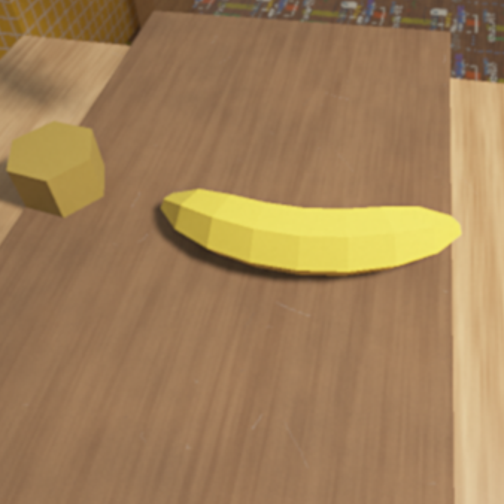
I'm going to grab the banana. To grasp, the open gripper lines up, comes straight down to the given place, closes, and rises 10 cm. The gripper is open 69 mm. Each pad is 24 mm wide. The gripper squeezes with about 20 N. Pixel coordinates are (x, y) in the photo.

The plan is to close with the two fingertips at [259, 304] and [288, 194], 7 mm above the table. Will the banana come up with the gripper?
Yes
